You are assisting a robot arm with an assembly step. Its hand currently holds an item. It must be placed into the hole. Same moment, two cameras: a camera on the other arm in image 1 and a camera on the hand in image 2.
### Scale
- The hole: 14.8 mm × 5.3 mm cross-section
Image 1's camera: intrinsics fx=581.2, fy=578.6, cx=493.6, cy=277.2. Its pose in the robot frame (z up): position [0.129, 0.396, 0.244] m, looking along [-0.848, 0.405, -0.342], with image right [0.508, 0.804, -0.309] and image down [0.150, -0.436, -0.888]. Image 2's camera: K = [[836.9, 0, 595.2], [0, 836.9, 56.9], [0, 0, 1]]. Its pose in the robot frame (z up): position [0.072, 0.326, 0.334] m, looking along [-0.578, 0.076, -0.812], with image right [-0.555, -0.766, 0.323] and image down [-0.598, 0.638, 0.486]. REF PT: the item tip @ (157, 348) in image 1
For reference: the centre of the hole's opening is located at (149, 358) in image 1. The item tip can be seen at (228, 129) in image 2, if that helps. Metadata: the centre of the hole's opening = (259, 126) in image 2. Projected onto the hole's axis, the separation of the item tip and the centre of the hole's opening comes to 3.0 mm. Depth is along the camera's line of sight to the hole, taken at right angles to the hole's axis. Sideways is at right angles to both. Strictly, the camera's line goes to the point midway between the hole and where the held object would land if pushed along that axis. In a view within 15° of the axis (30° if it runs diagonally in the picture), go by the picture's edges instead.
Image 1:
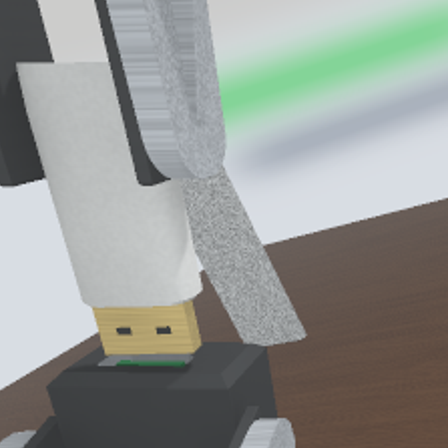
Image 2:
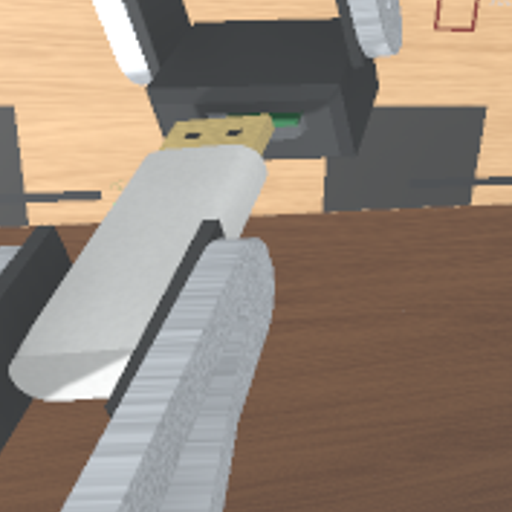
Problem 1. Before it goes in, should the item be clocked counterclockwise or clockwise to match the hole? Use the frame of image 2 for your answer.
clockwise

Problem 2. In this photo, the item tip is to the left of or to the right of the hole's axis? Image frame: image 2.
left

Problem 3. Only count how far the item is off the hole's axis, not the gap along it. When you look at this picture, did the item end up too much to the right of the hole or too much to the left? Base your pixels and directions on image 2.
left

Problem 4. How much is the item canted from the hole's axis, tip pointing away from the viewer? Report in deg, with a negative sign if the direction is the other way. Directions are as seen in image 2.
1

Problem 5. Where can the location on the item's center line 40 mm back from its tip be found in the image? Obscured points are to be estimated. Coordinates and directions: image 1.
(93, 91)

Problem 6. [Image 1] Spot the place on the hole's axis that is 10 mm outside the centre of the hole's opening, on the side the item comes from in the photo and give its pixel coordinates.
(136, 303)

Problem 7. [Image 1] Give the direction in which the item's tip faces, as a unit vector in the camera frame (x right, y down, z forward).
[0.02, 0.93, 0.36]

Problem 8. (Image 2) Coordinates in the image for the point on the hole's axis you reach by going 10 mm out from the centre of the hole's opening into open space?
(237, 169)

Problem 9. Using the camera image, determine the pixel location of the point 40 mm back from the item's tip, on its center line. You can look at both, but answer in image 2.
(105, 346)

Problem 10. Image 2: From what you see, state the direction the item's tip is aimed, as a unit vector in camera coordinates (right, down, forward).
[-0.03, -0.53, 0.85]

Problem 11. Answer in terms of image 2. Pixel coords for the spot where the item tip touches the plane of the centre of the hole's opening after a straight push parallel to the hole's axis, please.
(234, 117)

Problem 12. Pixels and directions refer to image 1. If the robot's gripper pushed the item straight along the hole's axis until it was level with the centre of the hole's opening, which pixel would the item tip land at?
(161, 364)

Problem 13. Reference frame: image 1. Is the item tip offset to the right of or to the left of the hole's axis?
right
